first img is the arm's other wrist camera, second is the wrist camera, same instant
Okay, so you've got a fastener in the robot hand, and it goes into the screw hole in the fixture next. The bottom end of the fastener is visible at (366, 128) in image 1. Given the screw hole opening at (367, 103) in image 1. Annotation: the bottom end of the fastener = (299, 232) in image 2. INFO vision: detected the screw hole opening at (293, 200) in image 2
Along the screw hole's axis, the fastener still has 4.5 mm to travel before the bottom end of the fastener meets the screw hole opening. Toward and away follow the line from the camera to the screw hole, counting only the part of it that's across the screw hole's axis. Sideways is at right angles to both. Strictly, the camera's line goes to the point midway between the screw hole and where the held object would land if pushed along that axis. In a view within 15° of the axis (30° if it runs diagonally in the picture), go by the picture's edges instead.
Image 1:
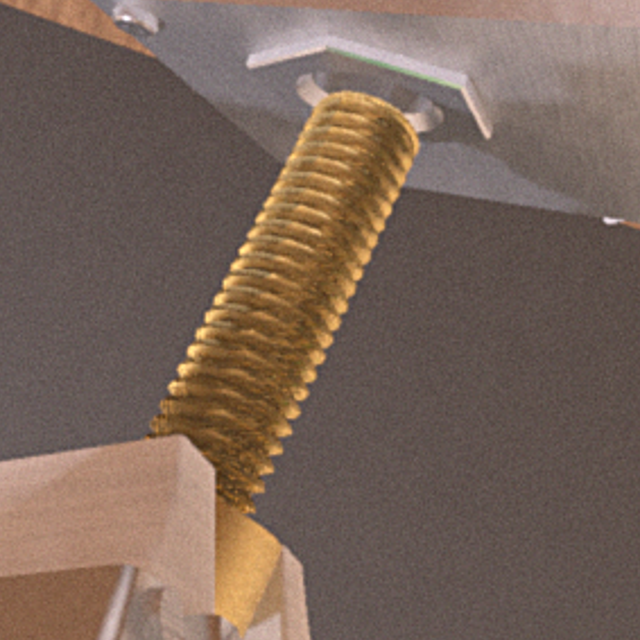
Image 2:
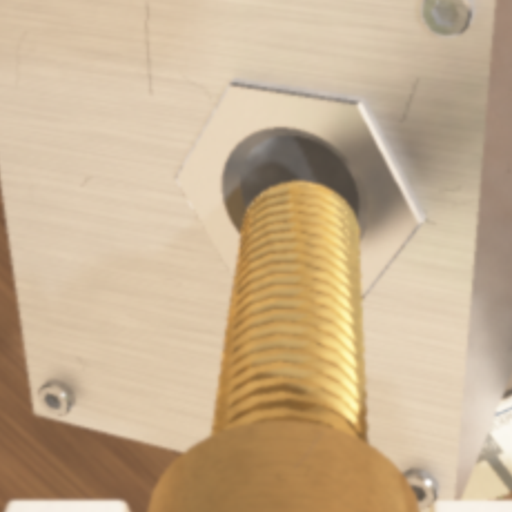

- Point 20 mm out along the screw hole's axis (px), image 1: (329, 236)
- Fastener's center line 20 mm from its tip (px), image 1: (310, 244)
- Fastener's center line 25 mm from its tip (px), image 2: (294, 335)
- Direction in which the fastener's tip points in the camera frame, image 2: [0.00, -0.48, 0.88]
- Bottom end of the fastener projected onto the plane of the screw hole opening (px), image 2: (312, 217)
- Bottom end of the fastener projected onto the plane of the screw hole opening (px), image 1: (375, 97)
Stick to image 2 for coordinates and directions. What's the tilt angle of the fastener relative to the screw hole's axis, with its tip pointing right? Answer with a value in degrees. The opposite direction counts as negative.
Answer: -16
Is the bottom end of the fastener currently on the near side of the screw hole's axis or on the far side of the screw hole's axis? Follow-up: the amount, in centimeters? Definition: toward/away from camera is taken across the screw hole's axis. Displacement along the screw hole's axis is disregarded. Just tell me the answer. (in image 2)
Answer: Far side, 0.01 cm
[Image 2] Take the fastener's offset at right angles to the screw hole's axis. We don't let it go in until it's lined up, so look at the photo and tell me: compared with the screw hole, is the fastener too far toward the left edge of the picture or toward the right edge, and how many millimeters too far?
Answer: Toward the right edge, 3.4 mm
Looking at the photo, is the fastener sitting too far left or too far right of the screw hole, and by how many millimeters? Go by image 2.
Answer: Too far right, 3.4 mm
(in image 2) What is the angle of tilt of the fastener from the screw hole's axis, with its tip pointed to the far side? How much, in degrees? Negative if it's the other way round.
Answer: 13
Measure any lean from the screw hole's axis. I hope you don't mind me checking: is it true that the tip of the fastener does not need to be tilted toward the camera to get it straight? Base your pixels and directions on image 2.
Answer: No
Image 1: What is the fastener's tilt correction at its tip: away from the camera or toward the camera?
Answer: The tip needs 18° toward the camera.
